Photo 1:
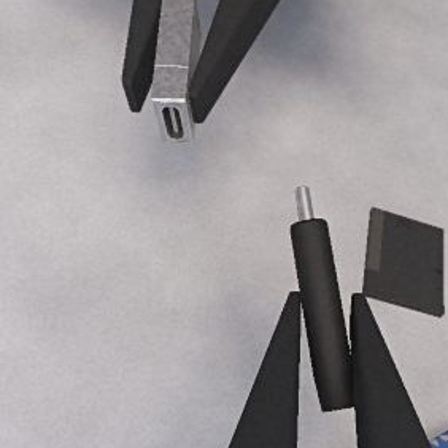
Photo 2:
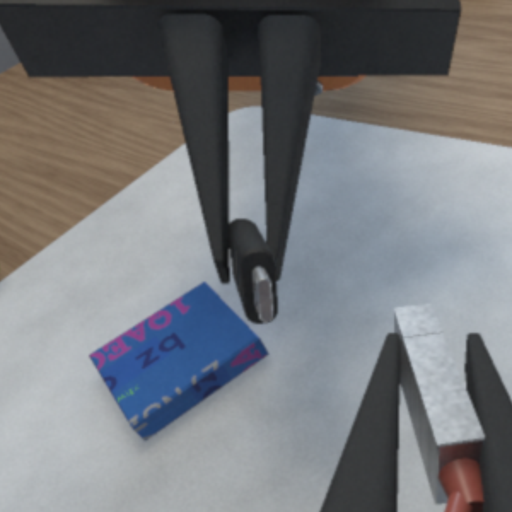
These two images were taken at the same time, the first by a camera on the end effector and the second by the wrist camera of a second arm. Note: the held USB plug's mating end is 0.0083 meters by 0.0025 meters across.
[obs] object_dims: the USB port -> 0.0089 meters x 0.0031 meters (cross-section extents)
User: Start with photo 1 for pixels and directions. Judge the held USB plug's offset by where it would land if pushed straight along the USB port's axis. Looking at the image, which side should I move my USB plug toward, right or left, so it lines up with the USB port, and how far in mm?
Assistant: Left, 23.5 mm
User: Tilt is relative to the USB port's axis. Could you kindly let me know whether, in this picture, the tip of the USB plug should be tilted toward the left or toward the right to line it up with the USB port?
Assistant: The tip should be tilted toward the right.
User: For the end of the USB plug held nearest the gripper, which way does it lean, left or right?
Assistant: right
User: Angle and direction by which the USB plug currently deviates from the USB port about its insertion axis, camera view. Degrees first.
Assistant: 5.3° counterclockwise
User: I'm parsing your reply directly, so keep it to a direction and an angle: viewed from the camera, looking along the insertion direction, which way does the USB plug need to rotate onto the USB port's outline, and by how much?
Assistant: clockwise 5.3°
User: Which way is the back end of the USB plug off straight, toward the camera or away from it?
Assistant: Away from the camera, by 12.9°.
